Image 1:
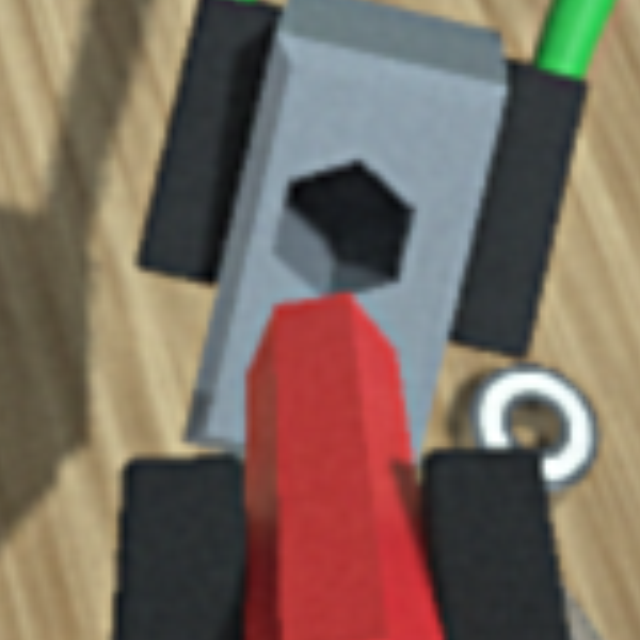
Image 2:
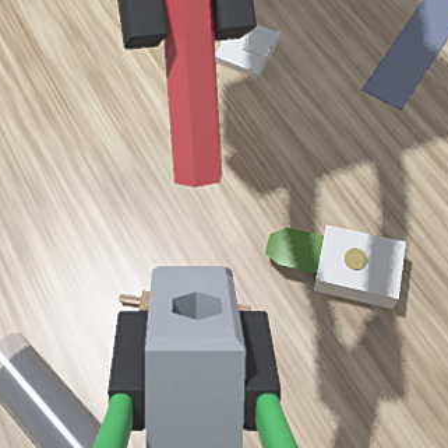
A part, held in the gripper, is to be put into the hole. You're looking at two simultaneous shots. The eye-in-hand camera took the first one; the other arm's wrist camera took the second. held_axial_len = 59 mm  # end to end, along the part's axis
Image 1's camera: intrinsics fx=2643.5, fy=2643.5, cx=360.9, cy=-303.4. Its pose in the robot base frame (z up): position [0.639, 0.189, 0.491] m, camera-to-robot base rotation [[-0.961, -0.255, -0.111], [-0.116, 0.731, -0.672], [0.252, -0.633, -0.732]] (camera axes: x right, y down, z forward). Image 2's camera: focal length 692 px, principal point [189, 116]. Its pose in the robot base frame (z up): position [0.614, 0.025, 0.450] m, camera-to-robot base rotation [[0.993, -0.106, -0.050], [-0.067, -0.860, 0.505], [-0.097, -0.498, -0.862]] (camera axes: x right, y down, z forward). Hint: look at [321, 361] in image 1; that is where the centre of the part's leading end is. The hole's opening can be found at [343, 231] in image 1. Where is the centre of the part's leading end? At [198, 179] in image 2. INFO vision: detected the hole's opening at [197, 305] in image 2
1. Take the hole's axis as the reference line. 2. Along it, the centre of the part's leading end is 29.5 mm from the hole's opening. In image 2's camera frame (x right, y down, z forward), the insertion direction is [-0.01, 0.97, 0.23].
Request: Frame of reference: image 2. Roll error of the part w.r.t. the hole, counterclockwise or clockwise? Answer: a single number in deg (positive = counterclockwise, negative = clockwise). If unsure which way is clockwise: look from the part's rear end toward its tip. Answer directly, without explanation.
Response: -9
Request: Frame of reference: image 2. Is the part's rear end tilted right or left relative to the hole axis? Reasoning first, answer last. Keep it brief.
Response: Tip at [198, 179]
30 mm back along its center line: [189, 43]
If it were straight, that would be at [200, 43]
The difference has a component of 10.7 px left
At about 4.71 px/mm, that's 10.7 / 4.71 = 2.3 mm
Its rear end leans asin(2.3 / 30) = 4° that way, so its tip points right
Answer: Left
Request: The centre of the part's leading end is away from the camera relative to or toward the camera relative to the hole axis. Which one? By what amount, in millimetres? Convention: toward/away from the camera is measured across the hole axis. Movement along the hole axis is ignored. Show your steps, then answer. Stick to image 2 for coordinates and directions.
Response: Image 2: tip at [198, 179], hole at [197, 305]
Image 1: tip at [321, 361], hole at [343, 231]
Let g be the gap along the axis, d the offset away from image 2's camera, and s the offset to the right in image 2
s ≈ 0.0 mm
In image 2 it looks 27.0 mm out along the axis: 0.88 g + 0.47 d = 27.0
In image 1 it looks 9.9 mm out along the axis: 0.27 g + 0.96 d - 0.11 s = 9.9
Solving: g = 29.6 mm, d = 2.0 mm
Answer: Away, 2.0 mm
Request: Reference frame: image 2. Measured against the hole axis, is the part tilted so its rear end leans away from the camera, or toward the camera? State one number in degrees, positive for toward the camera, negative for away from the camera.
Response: 0
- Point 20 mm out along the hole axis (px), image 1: [333, 298]
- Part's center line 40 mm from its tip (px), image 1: [337, 585]
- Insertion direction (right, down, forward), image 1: [0.03, -0.07, 1.00]
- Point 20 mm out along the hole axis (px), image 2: [198, 222]
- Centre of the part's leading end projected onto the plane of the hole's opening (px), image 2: [197, 300]
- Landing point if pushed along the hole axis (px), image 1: [337, 254]
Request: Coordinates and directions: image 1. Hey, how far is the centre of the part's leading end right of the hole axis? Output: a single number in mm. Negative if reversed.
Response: -0.2
